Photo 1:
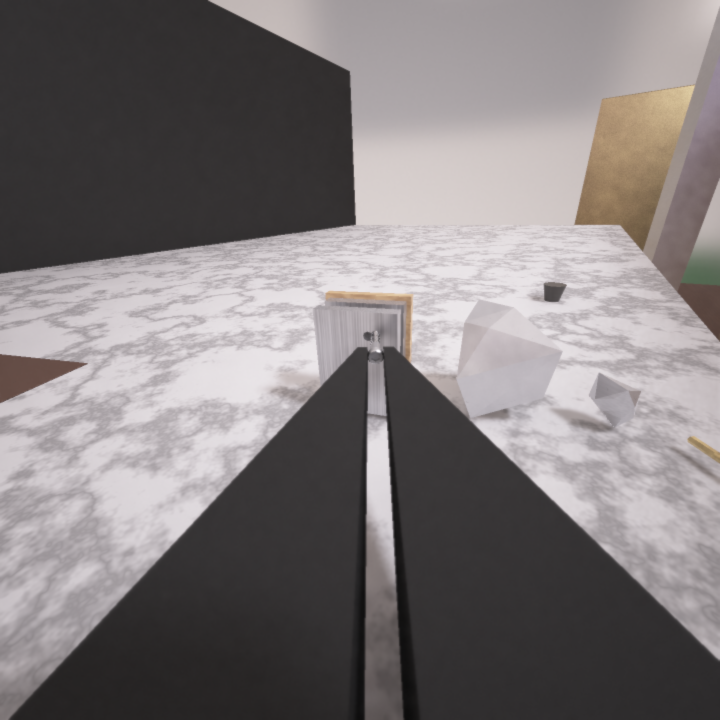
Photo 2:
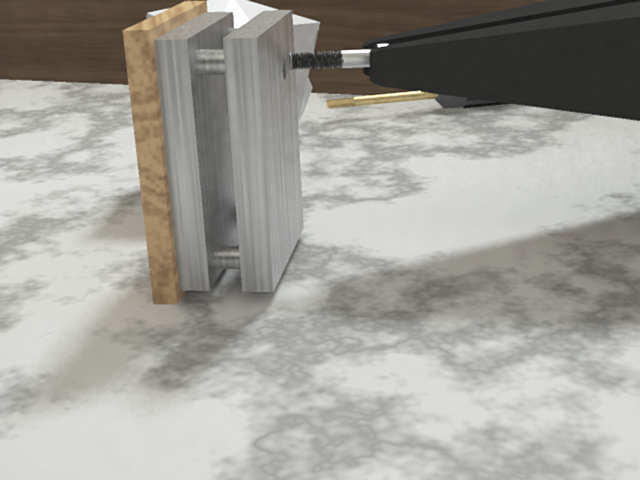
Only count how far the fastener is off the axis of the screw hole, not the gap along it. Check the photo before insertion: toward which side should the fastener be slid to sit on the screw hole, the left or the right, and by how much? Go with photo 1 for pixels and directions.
The left, 3.5 mm
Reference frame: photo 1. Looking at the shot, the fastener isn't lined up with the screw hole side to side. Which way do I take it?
Left
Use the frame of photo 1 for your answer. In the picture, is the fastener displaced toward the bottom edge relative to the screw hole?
No
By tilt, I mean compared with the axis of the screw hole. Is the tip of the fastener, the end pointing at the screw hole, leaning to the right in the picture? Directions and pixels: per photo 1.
No
